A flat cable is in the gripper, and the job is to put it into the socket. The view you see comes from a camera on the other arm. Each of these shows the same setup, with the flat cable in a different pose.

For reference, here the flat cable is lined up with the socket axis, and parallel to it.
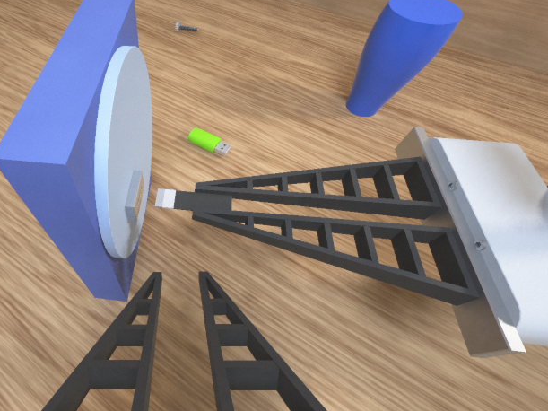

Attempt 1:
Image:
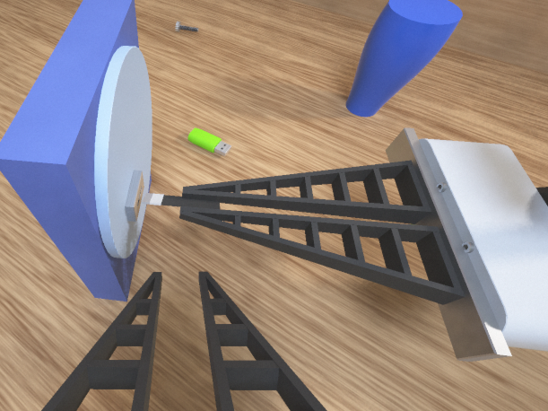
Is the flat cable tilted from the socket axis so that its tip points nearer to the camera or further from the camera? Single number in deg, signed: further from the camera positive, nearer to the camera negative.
0

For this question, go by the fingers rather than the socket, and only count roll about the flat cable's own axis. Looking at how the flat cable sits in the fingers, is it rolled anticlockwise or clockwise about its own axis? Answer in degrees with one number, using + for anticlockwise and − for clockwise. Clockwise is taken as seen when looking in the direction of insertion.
-29

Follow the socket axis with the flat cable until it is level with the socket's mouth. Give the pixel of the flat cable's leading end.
[139, 197]

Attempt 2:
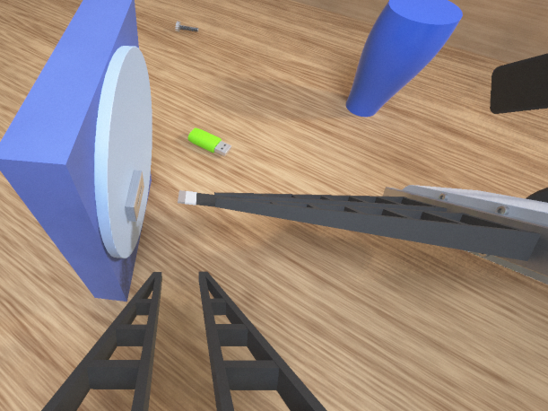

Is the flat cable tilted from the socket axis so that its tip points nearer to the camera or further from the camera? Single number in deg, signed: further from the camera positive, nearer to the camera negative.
-2

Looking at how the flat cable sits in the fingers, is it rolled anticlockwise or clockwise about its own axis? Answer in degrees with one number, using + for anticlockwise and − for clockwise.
20

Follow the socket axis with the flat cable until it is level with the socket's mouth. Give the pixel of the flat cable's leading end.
[141, 193]

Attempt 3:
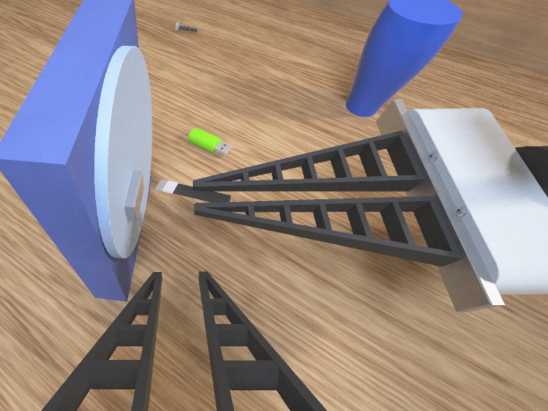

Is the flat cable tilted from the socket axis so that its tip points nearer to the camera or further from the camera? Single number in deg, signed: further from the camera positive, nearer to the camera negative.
6

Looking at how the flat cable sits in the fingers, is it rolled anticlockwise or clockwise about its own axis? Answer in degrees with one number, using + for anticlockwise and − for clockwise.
-30

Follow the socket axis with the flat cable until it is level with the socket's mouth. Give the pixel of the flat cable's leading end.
[143, 182]

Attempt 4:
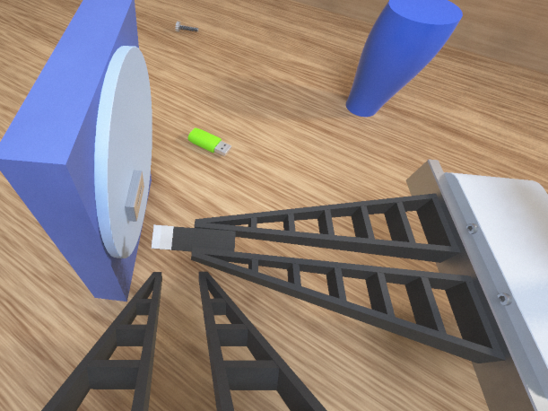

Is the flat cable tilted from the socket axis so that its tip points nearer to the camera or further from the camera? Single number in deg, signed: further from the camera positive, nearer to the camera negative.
2

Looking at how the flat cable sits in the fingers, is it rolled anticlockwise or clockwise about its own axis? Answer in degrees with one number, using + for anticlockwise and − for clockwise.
16

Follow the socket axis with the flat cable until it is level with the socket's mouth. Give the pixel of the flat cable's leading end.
[131, 234]

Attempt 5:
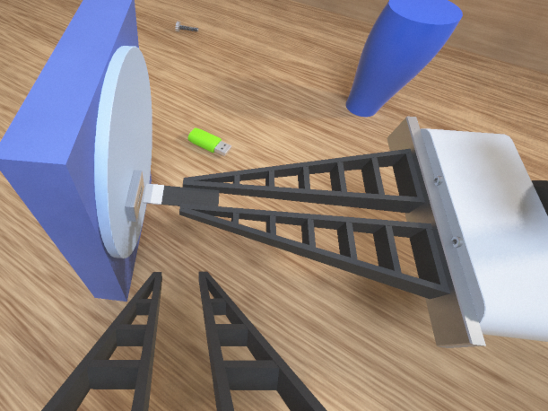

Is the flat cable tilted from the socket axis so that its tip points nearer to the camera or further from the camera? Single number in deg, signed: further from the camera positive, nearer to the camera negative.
0

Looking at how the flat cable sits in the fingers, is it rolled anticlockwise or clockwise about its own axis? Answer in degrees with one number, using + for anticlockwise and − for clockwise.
0

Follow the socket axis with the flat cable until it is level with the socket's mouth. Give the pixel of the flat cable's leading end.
[140, 192]

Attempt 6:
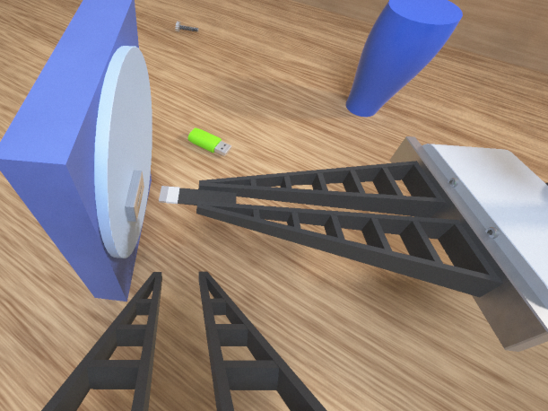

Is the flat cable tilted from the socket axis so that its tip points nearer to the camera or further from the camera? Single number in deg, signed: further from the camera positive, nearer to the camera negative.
0

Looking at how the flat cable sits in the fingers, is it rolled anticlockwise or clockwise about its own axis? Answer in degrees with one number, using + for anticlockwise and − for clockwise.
0

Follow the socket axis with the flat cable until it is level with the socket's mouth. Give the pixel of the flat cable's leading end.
[139, 191]

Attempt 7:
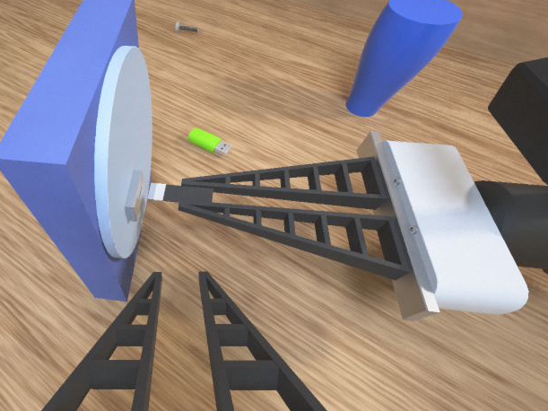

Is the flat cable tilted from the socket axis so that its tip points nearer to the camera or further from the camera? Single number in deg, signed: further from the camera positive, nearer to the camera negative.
5

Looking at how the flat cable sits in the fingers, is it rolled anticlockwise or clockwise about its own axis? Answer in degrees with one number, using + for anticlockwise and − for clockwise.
7

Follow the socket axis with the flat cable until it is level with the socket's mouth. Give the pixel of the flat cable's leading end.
[148, 191]
